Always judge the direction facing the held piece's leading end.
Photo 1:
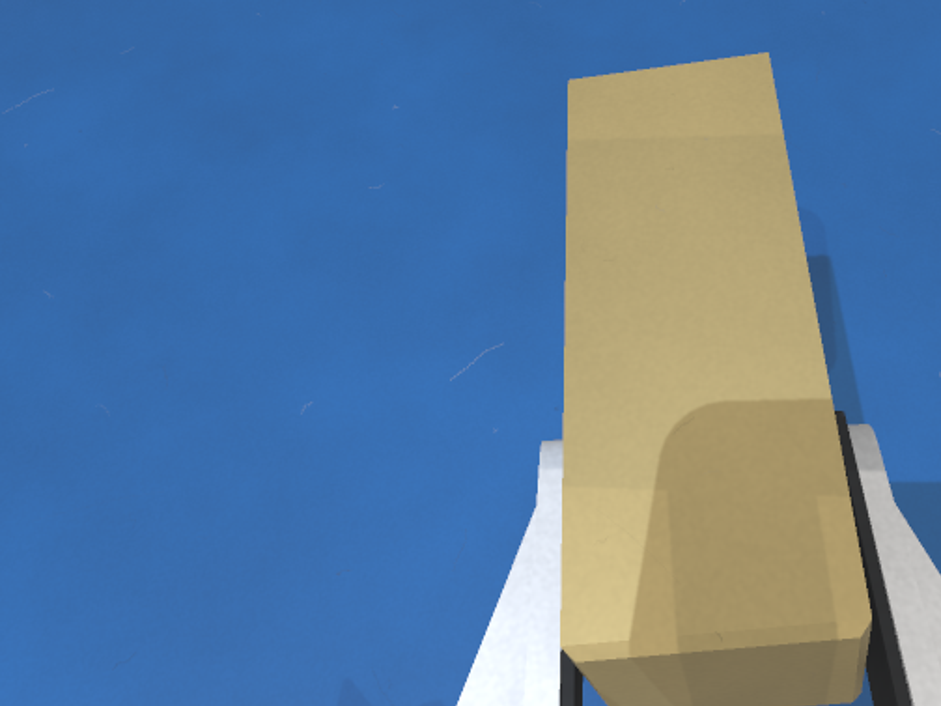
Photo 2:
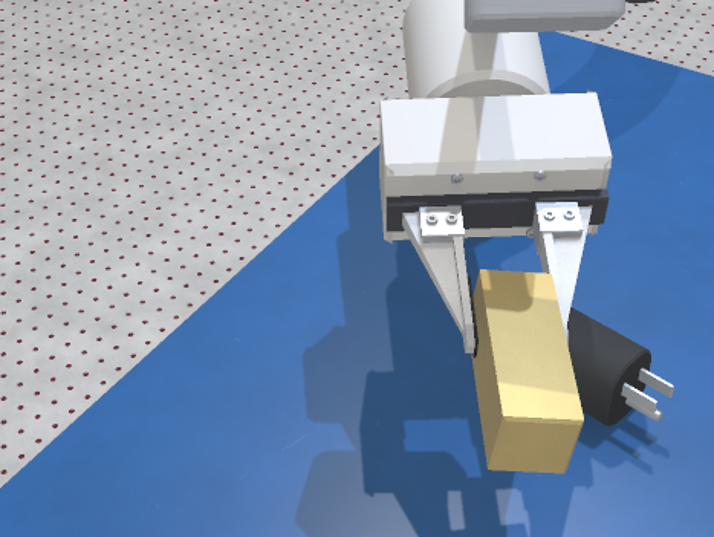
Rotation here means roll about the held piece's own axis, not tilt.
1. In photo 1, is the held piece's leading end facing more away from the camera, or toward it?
away
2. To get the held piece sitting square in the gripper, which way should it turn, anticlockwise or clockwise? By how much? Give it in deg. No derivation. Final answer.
7 degrees anticlockwise
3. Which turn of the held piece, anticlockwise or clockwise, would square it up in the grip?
anticlockwise
